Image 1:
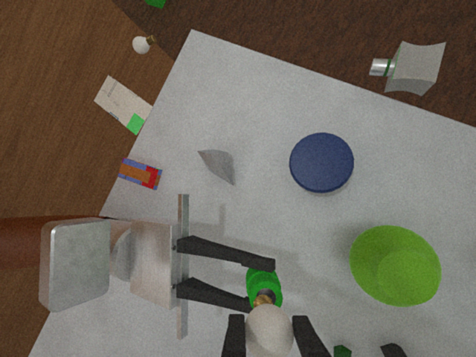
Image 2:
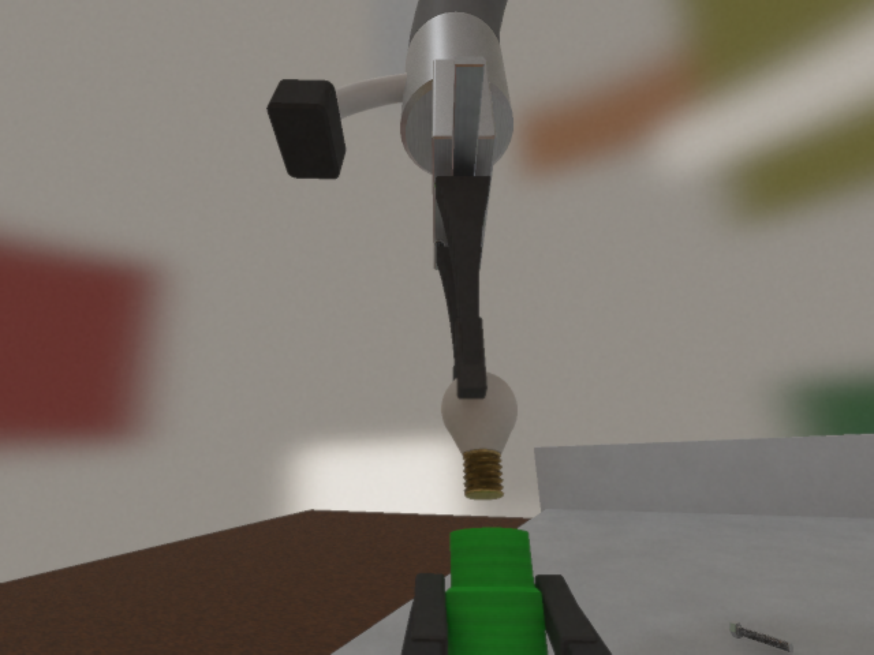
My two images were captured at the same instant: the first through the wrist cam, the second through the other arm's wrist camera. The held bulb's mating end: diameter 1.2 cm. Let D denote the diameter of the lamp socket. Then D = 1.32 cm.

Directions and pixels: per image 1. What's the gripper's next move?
Move the held bulb 0.003 m to the right and 0.002 m away from the viewer. Then push it straight in.
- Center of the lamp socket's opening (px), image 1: (266, 298)
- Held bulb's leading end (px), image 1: (262, 303)
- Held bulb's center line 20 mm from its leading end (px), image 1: (266, 323)
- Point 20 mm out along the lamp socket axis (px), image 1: (270, 315)
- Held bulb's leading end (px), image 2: (484, 496)
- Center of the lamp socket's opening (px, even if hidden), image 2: (489, 533)
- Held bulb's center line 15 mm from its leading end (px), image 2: (481, 444)
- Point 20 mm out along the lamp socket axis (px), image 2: (484, 461)
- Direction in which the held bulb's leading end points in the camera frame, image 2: [-0.01, 0.83, -0.56]
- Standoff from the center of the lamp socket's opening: 0.009 m
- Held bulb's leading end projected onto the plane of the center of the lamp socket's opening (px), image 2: (486, 531)
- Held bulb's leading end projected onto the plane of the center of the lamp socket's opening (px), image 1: (261, 296)

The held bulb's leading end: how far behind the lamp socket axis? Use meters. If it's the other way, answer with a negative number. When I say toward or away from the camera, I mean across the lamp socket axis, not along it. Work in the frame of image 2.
-0.003
